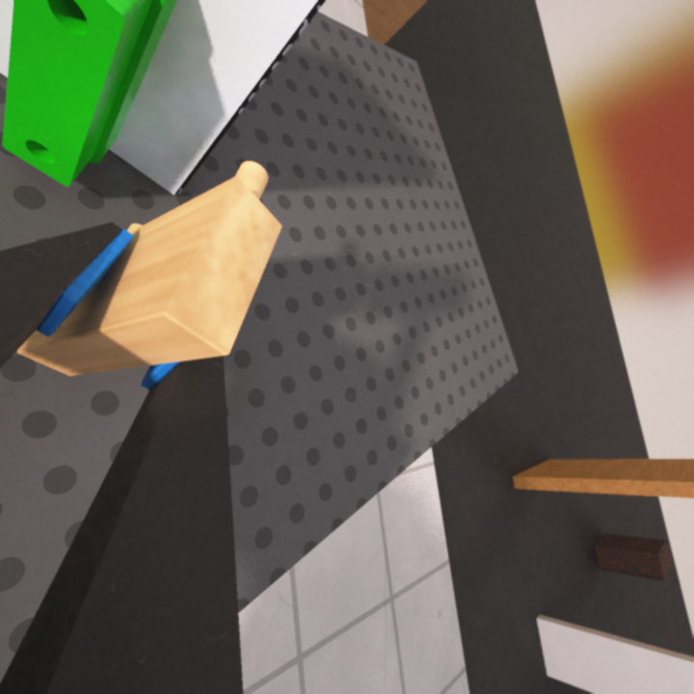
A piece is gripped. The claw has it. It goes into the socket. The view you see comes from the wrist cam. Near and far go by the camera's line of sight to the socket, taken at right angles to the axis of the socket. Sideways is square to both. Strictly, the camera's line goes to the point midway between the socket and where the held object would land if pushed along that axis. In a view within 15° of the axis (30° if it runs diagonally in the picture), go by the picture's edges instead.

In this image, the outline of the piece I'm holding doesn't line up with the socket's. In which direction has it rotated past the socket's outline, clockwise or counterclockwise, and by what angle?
Clockwise, 13°.

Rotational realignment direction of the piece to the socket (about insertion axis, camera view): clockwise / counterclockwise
counterclockwise

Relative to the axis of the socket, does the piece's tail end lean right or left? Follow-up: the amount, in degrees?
Left, 1°

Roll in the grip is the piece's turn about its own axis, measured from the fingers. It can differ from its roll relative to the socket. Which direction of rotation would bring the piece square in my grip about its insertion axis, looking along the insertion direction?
Counterclockwise

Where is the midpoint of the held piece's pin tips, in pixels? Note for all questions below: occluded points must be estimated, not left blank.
[191, 205]

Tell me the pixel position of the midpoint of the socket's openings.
[51, 95]

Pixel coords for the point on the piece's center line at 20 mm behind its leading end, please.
[154, 267]

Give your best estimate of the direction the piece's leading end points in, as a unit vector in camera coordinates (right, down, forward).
[0.22, -0.86, 0.46]

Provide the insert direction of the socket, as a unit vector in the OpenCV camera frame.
[0.21, -0.87, 0.45]

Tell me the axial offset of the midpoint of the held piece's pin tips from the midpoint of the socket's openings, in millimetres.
11 mm

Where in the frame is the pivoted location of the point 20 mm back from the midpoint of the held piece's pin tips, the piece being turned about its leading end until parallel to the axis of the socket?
[156, 267]

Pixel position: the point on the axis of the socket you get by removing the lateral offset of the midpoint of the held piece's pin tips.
[24, 123]
